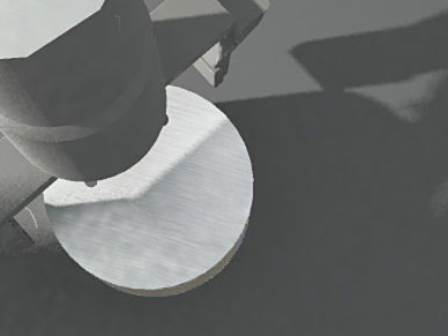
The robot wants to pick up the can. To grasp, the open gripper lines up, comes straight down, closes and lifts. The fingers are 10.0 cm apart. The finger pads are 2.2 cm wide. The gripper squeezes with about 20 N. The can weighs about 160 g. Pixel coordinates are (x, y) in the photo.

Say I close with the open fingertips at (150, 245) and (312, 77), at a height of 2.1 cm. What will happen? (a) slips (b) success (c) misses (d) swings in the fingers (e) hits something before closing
e
